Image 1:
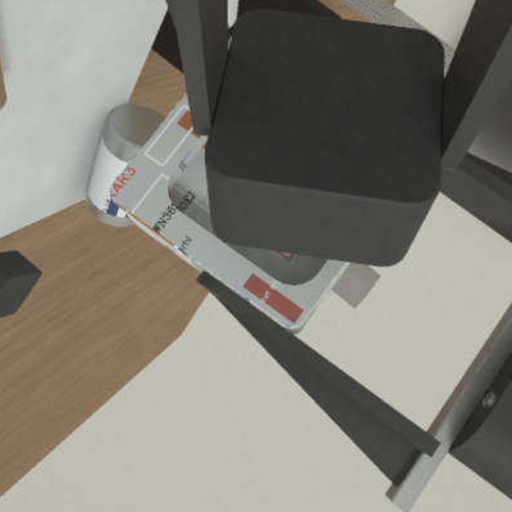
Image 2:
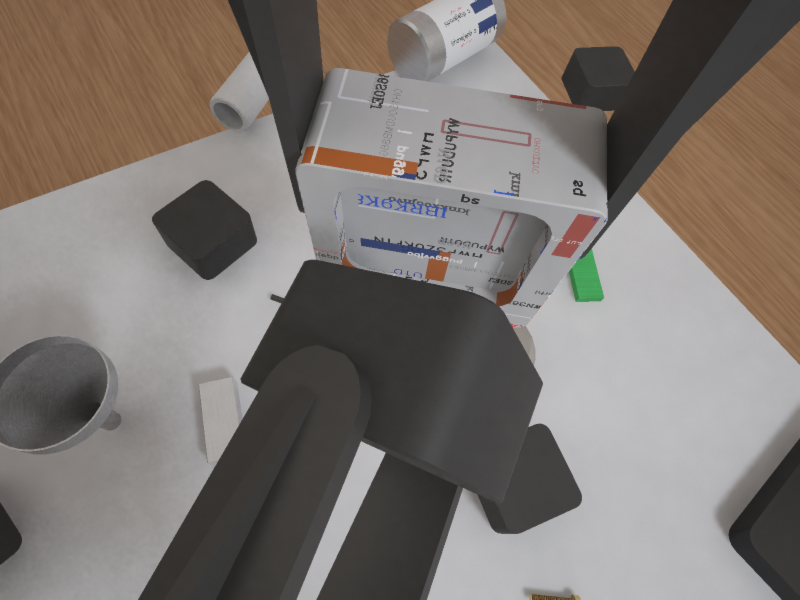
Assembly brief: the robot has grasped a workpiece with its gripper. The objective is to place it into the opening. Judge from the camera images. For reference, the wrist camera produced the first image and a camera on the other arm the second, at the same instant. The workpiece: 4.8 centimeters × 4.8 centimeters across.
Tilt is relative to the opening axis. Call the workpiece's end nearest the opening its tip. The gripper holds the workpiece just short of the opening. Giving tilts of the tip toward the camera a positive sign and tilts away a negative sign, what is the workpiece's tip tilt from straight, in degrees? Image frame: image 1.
+15°
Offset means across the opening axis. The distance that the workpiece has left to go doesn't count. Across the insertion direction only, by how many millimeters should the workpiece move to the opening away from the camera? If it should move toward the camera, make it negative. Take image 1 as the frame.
+8 mm
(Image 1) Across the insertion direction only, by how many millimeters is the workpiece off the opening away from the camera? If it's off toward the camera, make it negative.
-8 mm
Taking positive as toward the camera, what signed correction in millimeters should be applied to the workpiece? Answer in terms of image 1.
-8 mm
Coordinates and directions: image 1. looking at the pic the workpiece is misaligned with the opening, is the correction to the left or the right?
to the left
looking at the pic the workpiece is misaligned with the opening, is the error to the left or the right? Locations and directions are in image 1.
to the right
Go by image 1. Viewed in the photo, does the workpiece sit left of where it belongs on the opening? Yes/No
No
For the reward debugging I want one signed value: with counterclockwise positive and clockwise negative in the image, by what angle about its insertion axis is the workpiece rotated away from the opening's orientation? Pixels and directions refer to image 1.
28°
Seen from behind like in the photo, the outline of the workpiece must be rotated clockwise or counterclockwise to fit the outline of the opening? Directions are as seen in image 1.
clockwise
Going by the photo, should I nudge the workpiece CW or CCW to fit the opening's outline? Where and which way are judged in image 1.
Nudge it 28° CW.
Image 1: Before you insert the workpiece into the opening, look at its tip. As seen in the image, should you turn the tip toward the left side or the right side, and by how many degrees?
The right side, 3 degrees
